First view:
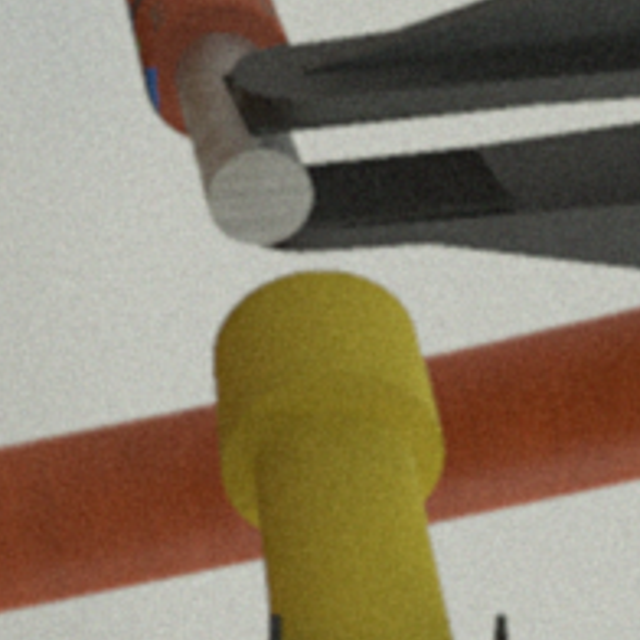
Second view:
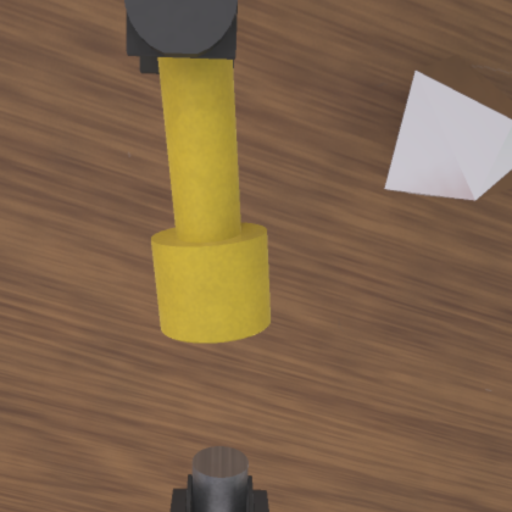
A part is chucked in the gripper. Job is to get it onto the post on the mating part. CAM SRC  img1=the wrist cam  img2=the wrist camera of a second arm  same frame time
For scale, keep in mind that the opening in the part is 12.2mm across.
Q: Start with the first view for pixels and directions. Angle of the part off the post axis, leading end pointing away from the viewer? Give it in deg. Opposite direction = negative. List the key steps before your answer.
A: If it were straight, the part would be seen about 33° from end-on
It's seen about 37° from end-on
Its tail end leans 37 - 33 = 4° away from the viewer, so its leading end points toward the viewer
Answer: -4
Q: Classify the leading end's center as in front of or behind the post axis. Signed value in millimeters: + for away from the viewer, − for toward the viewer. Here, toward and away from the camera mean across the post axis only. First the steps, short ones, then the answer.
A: The first view: leading end at (315, 353), post at (259, 198)
The second view: leading end at (215, 324), post at (220, 461)
Let g be the gap along the axis, d the offset away from the first view's camera, and s the offset to the right in the first view
s ≈ 0.6 mm
In the first view it looks 16.0 mm out along the axis: 0.46 g + 0.89 d = 16.0
In the second view it looks 25.3 mm out along the axis: 0.83 g - 0.14 d - 0.54 s = 25.3
Solving: g = 31.2 mm, d = 1.9 mm
Answer: 1.9
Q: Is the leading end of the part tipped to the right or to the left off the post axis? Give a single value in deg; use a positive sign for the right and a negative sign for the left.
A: 5
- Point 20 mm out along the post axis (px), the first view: (287, 285)
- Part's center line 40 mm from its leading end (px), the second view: (197, 89)
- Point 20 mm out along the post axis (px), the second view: (222, 375)
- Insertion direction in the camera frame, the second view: [-0.02, 0.88, 0.48]
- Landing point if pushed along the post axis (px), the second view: (213, 464)
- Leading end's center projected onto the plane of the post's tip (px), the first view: (269, 210)
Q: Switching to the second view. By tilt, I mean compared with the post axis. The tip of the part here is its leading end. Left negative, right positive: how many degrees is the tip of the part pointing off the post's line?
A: 5°
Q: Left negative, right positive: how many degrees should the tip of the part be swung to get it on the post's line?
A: -5°
